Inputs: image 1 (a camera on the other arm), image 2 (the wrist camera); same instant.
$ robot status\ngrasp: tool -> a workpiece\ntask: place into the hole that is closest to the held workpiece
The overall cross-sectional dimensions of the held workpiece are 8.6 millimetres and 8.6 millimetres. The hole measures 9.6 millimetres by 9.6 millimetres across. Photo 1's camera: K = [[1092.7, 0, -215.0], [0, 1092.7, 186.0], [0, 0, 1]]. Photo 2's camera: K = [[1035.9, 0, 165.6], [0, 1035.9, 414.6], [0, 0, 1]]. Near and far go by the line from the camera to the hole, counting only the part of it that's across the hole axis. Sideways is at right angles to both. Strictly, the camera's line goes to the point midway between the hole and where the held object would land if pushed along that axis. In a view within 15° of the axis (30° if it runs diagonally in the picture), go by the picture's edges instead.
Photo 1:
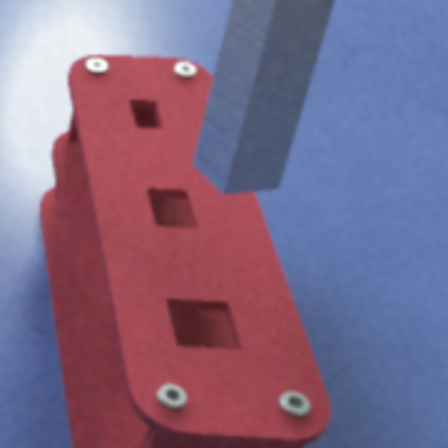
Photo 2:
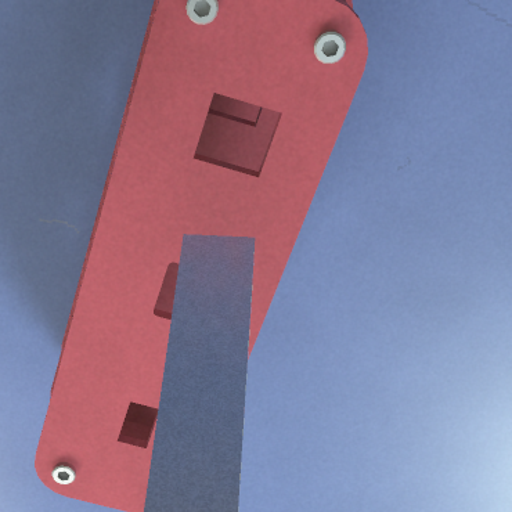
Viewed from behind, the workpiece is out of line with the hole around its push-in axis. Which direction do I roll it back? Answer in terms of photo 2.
Clockwise
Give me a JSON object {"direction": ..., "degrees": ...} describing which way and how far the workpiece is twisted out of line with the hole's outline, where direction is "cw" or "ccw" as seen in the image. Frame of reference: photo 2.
{"direction": "ccw", "degrees": 16.2}
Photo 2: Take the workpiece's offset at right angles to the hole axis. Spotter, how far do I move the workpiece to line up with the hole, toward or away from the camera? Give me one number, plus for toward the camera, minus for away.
+7 mm
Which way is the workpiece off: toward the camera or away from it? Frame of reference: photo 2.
Away from the camera, 7 mm.
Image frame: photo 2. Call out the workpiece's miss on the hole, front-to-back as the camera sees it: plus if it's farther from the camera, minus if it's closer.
+7 mm
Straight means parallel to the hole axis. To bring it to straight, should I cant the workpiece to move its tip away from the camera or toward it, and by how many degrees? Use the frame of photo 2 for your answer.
Tip away from the camera, 9.8°
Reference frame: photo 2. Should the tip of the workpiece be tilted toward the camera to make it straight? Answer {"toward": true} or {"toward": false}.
{"toward": false}
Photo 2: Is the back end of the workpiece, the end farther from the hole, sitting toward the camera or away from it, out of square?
Away from it
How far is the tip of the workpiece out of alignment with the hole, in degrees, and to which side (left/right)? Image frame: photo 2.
3.3 degrees, right
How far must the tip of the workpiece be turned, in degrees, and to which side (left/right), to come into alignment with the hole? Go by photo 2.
3.3 degrees, left
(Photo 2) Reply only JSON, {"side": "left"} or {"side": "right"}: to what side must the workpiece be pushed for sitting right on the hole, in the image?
{"side": "right"}
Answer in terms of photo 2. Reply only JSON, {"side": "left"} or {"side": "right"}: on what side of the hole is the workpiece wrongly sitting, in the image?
{"side": "left"}
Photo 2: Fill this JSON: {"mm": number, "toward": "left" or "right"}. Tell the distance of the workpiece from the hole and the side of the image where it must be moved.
{"mm": 2, "toward": "right"}
